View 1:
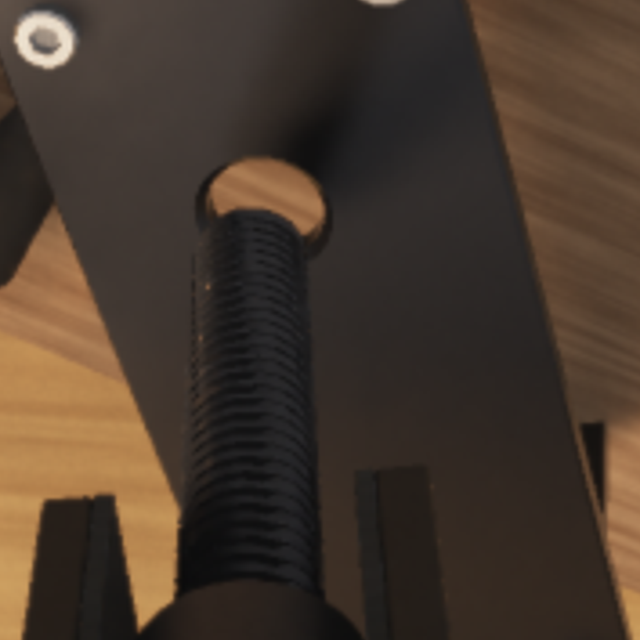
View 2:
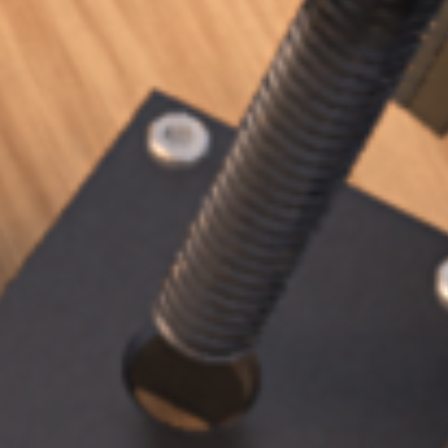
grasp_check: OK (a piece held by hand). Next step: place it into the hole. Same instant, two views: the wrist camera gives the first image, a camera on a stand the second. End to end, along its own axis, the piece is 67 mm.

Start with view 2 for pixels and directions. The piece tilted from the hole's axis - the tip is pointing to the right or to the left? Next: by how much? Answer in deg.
11° left
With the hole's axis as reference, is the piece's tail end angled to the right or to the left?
right
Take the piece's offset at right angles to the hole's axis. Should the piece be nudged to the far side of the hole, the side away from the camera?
No
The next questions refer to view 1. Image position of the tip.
(250, 255)
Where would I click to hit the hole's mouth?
(263, 216)
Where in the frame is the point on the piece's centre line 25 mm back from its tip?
(249, 408)
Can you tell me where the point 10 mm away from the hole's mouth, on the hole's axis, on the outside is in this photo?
(246, 282)
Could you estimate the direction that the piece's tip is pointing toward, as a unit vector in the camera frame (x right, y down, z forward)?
[-0.07, -0.42, 0.90]
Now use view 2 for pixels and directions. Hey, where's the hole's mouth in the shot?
(191, 371)
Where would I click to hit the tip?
(205, 319)
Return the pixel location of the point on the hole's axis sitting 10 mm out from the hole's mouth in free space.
(202, 304)
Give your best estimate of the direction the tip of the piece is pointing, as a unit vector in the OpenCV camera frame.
[-0.20, 0.70, 0.69]
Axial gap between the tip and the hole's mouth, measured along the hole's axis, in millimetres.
7.2 mm
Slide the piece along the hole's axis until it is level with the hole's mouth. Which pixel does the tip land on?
(196, 367)
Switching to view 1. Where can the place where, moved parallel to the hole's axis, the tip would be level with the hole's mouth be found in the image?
(263, 209)
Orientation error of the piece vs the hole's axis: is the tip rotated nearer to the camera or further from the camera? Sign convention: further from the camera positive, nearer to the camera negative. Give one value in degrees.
10
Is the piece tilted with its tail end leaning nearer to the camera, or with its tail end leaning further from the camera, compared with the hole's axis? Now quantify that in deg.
10° nearer
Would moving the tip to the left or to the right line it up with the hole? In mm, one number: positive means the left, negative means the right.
-0.2
